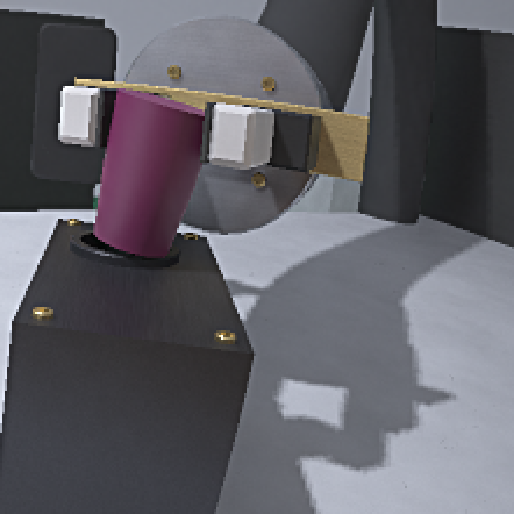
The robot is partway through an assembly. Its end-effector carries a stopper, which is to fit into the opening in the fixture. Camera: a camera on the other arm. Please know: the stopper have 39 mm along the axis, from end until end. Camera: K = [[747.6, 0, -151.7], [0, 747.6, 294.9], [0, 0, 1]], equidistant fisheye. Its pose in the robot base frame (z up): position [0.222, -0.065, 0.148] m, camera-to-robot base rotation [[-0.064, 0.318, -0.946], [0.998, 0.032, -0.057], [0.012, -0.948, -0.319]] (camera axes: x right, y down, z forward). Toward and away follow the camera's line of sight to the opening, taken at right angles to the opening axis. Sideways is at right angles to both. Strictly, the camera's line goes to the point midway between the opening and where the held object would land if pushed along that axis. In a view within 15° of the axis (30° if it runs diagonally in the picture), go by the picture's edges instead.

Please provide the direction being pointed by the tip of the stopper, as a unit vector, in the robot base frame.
[-0.09, -0.14, -0.99]

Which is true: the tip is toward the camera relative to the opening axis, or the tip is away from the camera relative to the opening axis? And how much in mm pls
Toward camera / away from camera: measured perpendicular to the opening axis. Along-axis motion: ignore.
Hard to tell from this view: somewhere between 13.0 mm toward and 1.0 mm toward. A closer look or another angle would help.

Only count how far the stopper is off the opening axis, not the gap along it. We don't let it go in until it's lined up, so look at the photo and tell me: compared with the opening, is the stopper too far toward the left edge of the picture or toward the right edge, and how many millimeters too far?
Toward the right edge, 1.4 mm

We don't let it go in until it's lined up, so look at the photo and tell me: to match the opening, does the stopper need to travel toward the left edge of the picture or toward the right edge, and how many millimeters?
Toward the left edge, 1.4 mm

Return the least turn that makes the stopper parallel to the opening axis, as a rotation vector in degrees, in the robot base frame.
[8, -5, 0]

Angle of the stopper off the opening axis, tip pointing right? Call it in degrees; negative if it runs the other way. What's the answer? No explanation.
-9

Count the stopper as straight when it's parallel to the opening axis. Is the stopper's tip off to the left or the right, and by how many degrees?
The left, 9°

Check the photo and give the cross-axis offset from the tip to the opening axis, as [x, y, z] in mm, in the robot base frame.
[-6.1, 0.6, 0.0]
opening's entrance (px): x=125, y=243
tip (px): x=130, y=241
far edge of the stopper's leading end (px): x=132, y=232
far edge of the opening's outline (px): x=126, y=233
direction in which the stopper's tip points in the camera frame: [-0.15, 0.90, 0.41]
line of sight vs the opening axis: 77°
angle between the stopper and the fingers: 91°
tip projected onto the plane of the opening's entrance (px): x=130, y=248
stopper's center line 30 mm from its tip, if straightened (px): x=141, y=130
